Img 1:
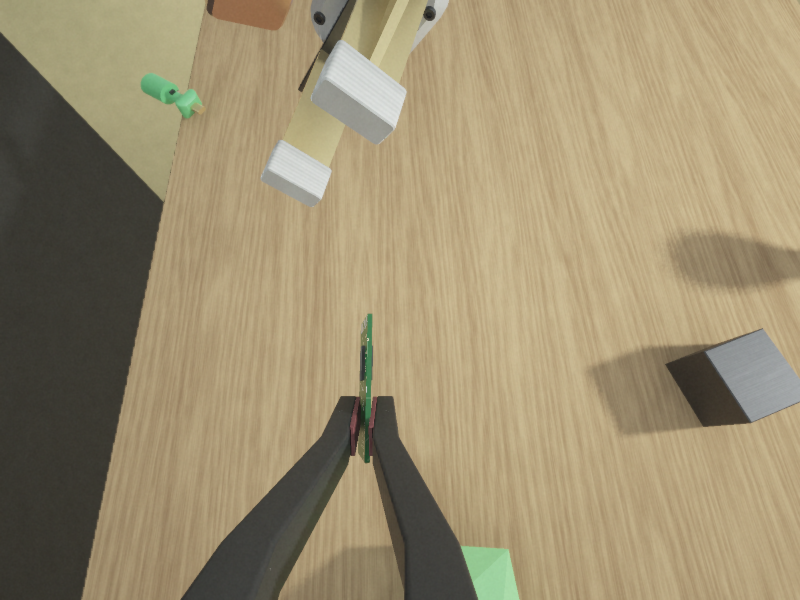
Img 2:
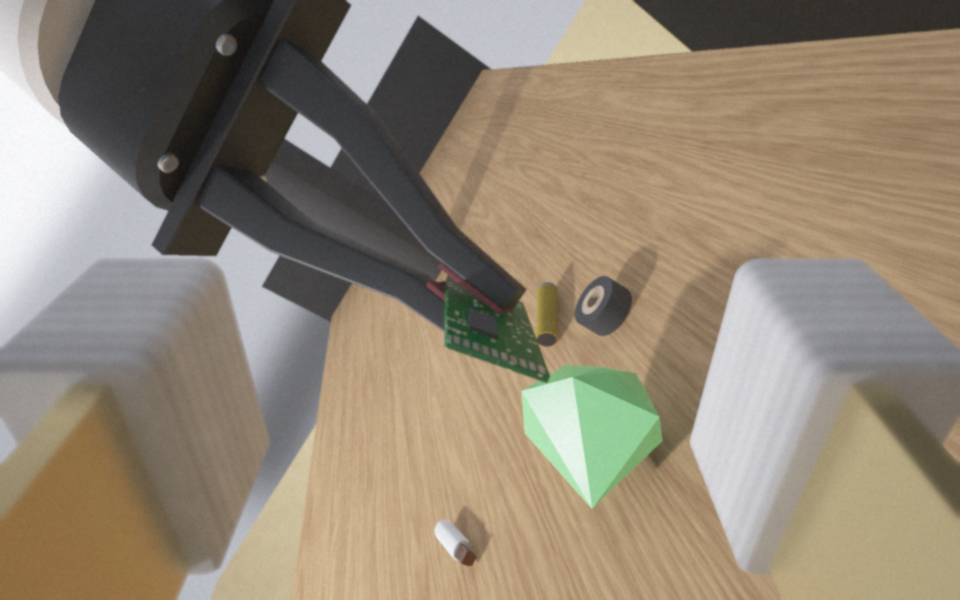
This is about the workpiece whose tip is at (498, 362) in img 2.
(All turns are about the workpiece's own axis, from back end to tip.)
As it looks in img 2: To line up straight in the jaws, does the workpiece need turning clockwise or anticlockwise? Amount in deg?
clockwise, 11.4°
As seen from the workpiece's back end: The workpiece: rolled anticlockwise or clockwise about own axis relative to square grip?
clockwise
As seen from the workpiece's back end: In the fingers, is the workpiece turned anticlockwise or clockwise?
clockwise
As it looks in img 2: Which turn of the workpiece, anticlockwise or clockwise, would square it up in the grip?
clockwise
